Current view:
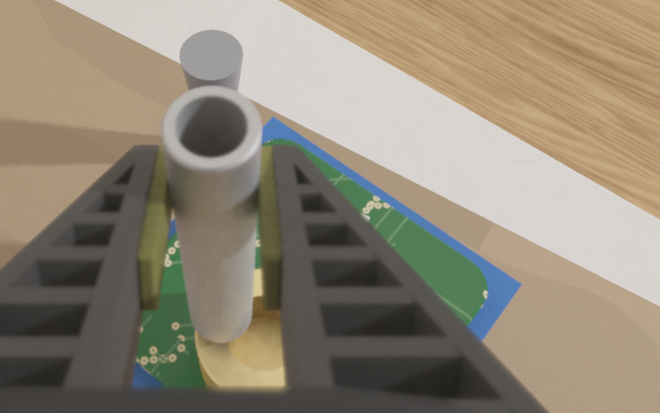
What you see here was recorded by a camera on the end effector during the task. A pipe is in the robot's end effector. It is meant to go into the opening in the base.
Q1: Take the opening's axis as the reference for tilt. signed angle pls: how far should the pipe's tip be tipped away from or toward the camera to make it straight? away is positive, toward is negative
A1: -2°

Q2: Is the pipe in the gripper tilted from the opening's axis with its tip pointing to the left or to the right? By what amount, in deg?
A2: Left, 1°

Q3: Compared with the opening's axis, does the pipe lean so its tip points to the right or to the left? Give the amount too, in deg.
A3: Left, 1°

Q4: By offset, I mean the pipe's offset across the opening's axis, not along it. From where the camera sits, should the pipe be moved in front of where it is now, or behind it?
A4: in front

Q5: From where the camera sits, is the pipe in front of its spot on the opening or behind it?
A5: behind

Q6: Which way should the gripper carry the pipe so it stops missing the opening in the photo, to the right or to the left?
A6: It should carry it to the right.

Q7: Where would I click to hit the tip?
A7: (221, 312)

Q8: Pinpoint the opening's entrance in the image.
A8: (264, 332)

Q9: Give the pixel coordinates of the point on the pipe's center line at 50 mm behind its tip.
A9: (215, 213)

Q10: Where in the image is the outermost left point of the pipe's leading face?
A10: (190, 313)

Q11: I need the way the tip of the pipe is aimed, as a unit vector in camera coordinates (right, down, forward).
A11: [0.00, 0.47, 0.88]

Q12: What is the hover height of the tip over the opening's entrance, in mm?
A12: 4 mm

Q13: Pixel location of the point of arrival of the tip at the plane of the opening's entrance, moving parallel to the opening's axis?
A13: (221, 319)
